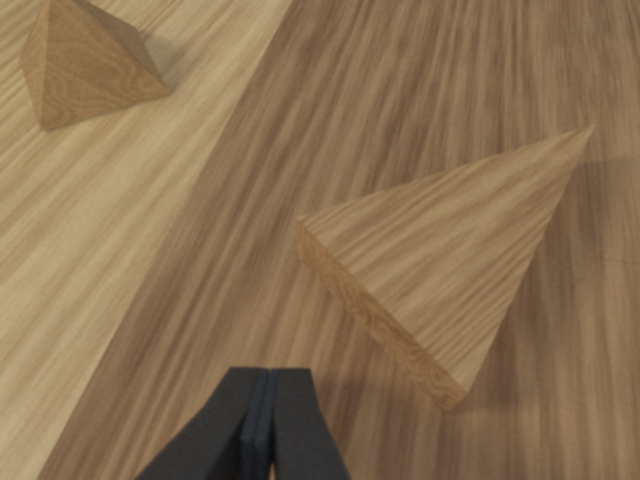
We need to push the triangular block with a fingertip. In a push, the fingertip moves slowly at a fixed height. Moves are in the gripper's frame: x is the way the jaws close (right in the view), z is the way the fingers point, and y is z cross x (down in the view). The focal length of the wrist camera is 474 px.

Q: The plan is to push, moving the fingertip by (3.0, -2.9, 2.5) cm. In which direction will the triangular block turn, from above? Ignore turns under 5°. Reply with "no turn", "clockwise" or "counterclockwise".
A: clockwise
